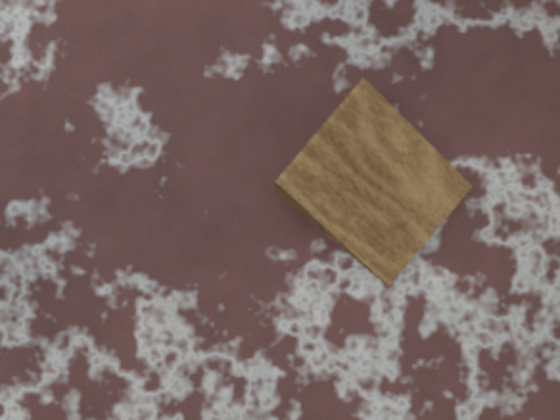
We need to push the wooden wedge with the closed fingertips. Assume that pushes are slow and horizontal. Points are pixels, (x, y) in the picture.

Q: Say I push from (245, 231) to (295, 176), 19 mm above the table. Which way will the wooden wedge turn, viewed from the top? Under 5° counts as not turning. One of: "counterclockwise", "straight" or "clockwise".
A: clockwise
